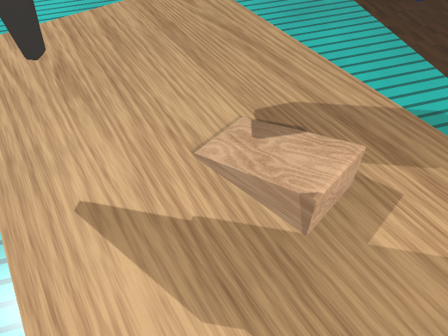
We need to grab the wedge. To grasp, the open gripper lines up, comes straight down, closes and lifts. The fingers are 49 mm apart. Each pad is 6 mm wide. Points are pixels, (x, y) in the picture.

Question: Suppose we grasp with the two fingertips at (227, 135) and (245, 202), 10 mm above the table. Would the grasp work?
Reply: No.
